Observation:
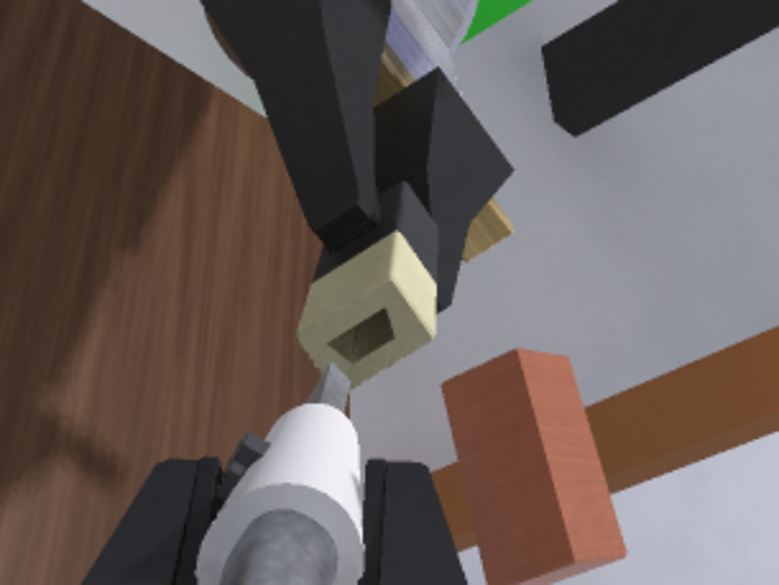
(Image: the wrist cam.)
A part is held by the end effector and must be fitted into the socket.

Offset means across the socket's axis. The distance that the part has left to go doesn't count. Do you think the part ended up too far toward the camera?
No
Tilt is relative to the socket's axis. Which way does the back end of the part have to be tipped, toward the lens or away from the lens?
Away from the lens
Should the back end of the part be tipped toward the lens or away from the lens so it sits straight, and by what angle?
Away from the lens, 6°
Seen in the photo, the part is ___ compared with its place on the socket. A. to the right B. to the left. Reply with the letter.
B
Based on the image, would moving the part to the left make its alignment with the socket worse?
Yes
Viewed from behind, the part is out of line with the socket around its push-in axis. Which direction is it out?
Counterclockwise
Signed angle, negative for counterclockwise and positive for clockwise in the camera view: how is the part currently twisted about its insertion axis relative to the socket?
-25°
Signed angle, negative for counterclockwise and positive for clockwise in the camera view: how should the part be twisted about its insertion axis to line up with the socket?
25°
